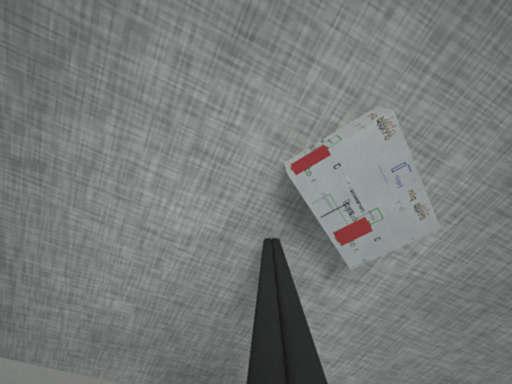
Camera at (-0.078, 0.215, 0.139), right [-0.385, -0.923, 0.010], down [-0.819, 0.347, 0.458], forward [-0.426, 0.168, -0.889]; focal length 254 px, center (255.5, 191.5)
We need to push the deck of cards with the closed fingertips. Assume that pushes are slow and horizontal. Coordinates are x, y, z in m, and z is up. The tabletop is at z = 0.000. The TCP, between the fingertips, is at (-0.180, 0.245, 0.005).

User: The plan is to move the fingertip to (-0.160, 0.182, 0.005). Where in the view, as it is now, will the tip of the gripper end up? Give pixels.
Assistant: (360, 182)

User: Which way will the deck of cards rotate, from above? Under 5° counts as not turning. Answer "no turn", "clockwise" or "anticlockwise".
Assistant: clockwise
